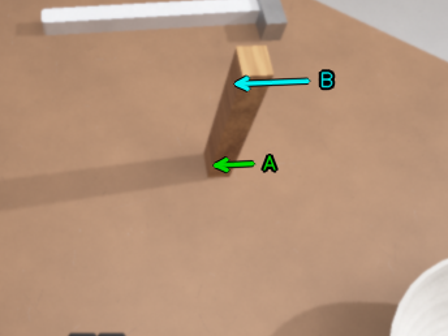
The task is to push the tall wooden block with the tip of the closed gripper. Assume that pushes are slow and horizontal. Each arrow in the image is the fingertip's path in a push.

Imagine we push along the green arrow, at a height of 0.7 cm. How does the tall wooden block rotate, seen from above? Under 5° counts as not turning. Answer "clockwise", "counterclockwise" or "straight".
clockwise
